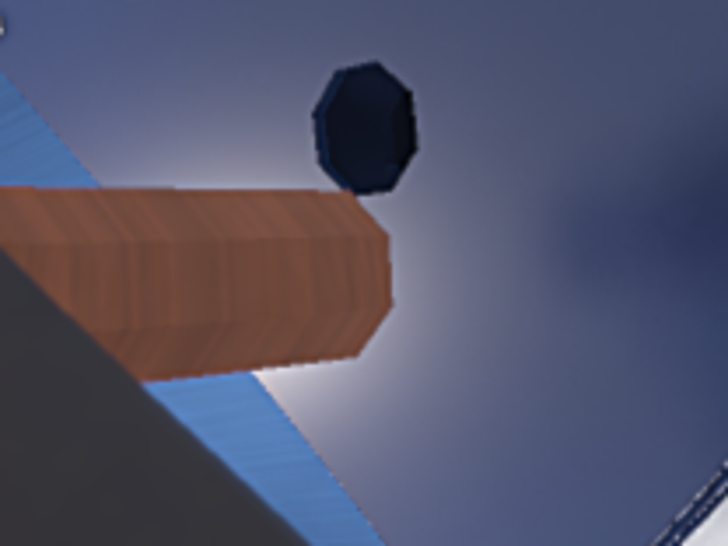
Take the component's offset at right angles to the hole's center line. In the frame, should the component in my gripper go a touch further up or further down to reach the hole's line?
up
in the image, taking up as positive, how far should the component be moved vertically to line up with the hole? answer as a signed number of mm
+15 mm
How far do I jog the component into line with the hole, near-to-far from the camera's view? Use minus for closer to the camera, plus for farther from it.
+16 mm
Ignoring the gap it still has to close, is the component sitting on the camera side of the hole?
Yes
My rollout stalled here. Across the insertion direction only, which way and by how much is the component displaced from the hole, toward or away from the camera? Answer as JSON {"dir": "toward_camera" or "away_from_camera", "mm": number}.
{"dir": "toward_camera", "mm": 16}
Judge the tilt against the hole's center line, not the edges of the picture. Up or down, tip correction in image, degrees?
Up 2°
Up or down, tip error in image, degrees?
Down 2°
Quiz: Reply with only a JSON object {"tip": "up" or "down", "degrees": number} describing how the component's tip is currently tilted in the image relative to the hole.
{"tip": "down", "degrees": 2}
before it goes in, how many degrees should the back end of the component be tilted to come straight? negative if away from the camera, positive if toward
+3°
